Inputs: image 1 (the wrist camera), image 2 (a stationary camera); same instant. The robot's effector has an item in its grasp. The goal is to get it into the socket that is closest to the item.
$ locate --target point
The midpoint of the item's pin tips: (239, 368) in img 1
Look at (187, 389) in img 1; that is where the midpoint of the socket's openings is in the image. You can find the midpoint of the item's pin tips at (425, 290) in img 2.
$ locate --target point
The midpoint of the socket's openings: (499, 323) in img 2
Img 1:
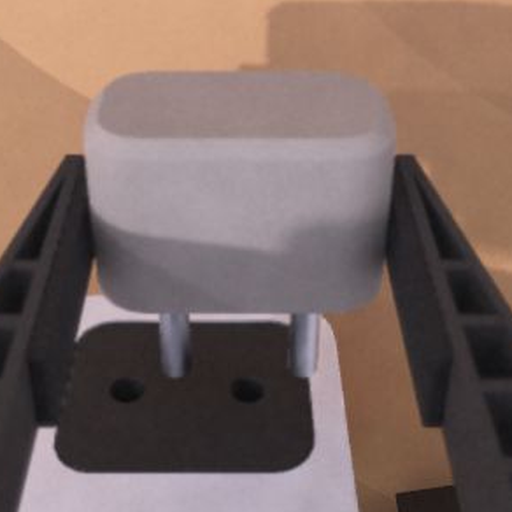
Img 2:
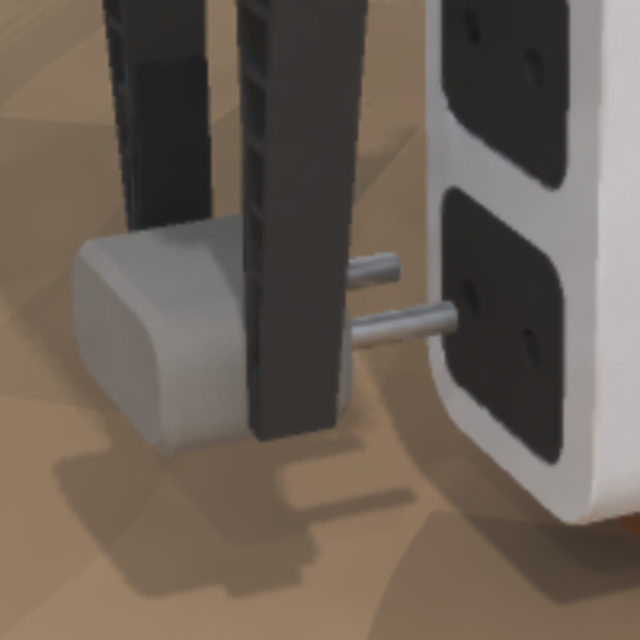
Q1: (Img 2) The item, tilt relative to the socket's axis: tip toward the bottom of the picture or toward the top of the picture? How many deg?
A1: 0°
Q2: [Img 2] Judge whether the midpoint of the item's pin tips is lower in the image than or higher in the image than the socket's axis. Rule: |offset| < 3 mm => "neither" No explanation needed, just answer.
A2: Higher
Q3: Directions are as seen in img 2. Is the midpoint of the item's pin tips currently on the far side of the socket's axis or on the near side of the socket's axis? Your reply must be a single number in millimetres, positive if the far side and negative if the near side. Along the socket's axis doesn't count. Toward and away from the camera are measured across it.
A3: 6.0
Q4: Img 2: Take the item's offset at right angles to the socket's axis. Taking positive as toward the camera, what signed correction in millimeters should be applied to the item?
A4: +6.0 mm
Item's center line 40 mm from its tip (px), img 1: (239, 142)
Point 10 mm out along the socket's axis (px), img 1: (185, 341)
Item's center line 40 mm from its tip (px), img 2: (156, 340)
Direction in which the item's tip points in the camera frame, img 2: [0.92, -0.16, 0.35]
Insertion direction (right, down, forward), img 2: [0.92, -0.16, 0.35]
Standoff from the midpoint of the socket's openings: 7.5 mm
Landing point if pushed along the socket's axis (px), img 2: (473, 281)
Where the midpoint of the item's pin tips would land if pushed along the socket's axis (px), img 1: (239, 404)
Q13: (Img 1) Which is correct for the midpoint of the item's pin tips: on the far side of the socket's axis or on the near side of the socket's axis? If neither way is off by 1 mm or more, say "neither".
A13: Near side
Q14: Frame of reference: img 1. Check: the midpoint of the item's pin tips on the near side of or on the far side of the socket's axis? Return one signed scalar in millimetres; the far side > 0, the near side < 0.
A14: -3.4
